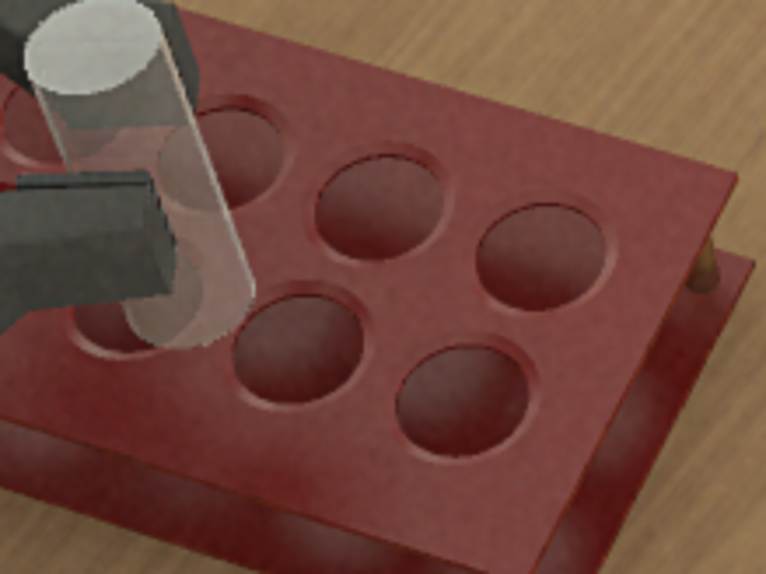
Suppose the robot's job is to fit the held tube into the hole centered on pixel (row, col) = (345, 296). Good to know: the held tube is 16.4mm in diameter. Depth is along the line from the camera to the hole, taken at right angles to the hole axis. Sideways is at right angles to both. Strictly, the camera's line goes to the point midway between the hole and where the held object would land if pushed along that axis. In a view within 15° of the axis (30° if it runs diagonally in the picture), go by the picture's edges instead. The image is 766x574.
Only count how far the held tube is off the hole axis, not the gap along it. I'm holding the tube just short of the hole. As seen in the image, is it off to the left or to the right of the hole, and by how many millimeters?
To the left, 11 mm
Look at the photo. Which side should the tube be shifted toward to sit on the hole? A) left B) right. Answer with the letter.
B
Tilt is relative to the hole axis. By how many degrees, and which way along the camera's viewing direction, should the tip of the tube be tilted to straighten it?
9° away from the camera
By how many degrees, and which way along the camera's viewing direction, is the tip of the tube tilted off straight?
9° toward the camera
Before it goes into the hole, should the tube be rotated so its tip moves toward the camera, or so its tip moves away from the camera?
It should be rotated so its tip moves away from the camera.
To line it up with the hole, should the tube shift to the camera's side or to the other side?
the other side
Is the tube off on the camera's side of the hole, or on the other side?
the camera's side
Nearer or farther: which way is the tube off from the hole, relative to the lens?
Nearer
